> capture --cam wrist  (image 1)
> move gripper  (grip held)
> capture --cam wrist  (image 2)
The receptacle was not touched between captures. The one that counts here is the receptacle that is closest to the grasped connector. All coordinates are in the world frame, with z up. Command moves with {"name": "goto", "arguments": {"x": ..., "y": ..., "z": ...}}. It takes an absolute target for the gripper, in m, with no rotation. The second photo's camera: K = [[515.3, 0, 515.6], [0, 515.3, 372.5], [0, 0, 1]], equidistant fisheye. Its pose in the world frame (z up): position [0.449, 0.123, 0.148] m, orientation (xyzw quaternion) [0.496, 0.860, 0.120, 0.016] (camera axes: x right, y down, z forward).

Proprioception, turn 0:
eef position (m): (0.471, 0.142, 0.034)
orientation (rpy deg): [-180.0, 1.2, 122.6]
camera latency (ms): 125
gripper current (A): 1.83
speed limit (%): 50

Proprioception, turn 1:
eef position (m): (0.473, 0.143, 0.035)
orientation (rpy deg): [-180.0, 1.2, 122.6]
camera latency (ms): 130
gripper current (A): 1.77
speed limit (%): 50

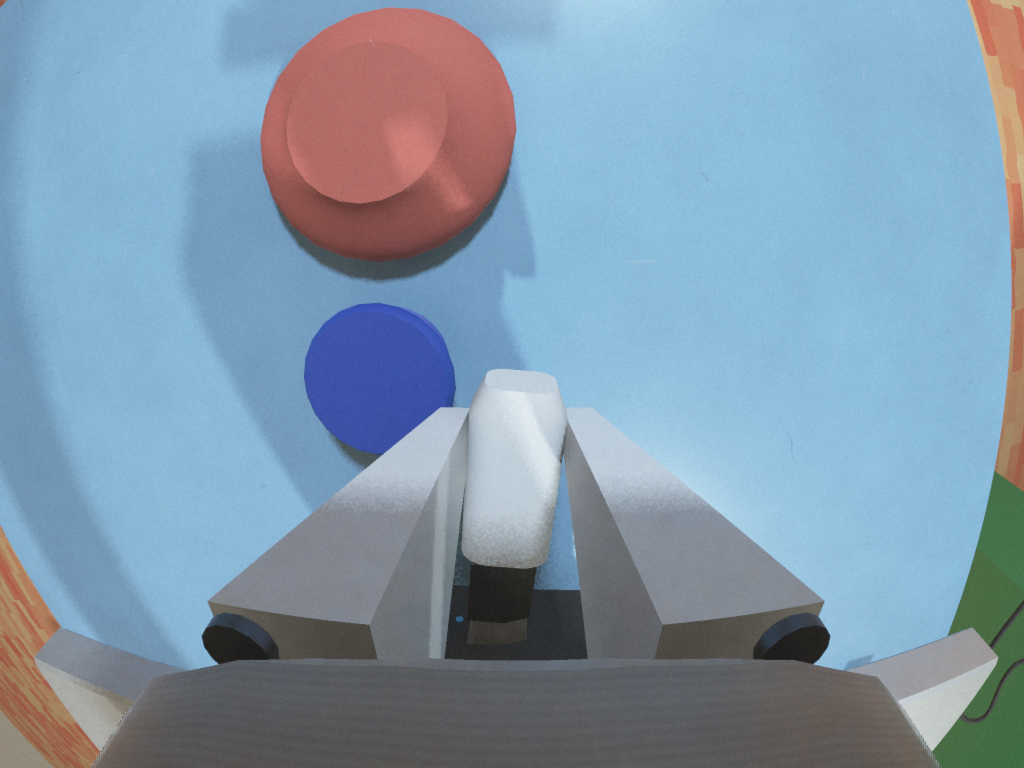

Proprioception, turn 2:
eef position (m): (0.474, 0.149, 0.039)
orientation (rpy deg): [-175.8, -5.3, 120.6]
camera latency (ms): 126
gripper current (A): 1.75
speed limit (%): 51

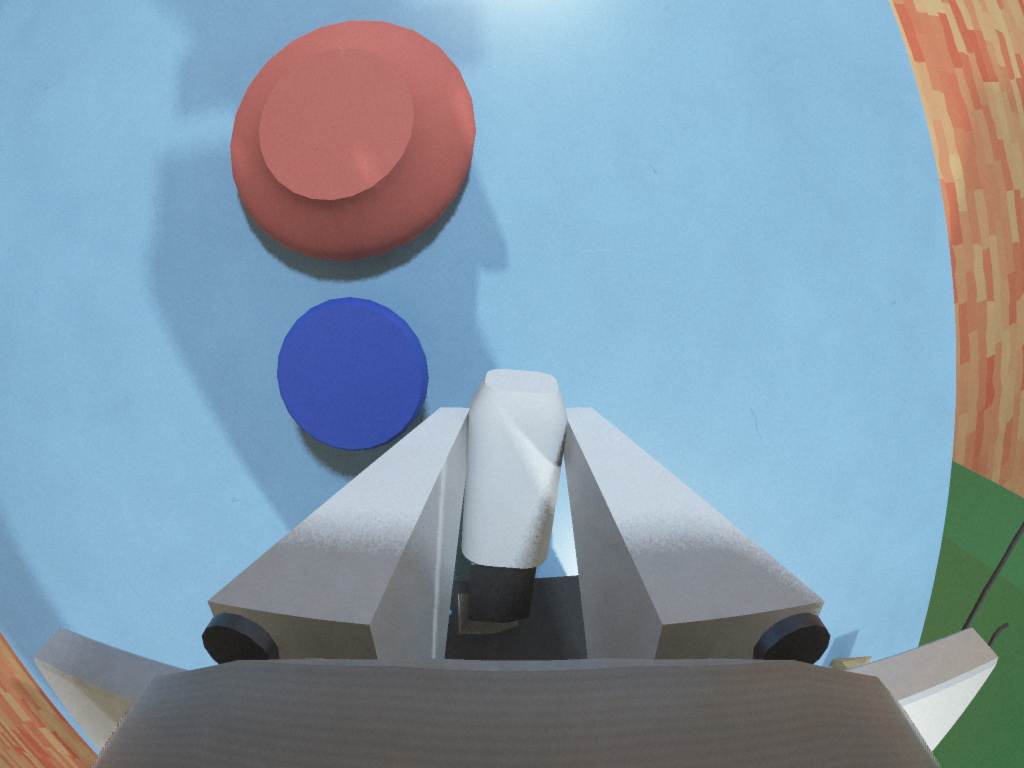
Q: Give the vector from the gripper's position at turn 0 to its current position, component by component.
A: (0.003, 0.007, 0.005)
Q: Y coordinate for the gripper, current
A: 0.149
